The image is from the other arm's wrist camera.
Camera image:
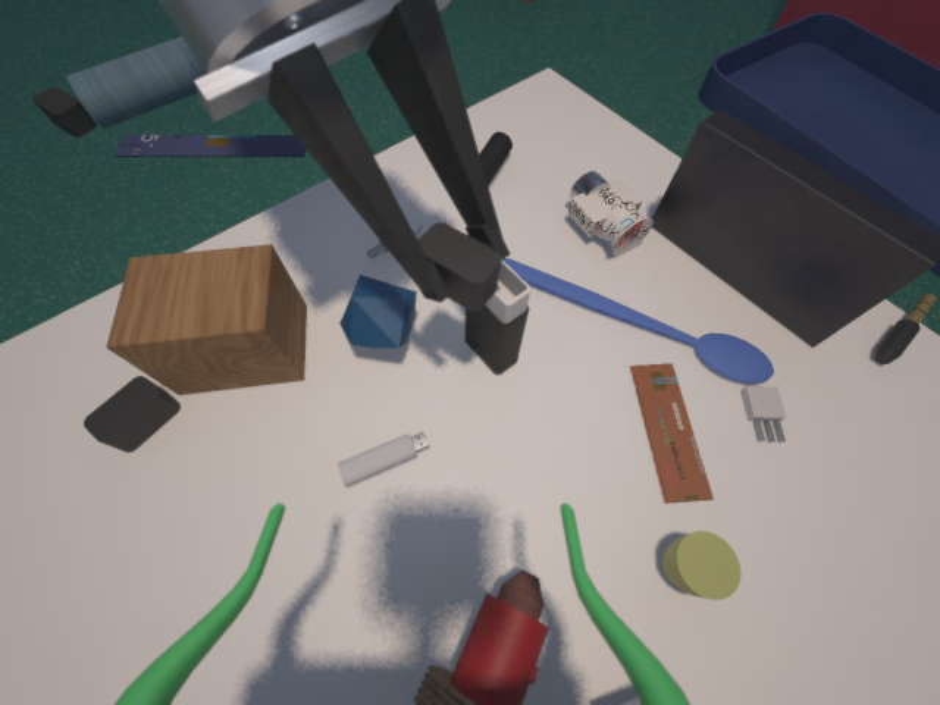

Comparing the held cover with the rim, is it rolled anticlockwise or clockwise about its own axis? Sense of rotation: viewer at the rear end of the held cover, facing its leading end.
Anticlockwise

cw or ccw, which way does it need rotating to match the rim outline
cw

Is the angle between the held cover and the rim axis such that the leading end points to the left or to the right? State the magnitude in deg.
Left, 2°

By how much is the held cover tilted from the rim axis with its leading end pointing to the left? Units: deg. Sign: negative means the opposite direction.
2

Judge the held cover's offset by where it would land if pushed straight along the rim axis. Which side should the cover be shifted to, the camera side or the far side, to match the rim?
The far side, 4 mm.

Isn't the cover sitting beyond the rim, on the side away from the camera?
No

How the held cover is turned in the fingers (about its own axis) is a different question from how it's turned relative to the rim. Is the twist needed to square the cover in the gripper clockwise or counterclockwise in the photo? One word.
clockwise

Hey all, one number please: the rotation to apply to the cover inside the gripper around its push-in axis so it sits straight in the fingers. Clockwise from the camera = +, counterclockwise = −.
17°
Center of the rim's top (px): [498, 276]
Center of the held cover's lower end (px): [456, 281]
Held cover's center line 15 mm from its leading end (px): [457, 257]
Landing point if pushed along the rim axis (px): [456, 283]
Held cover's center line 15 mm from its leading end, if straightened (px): [456, 258]
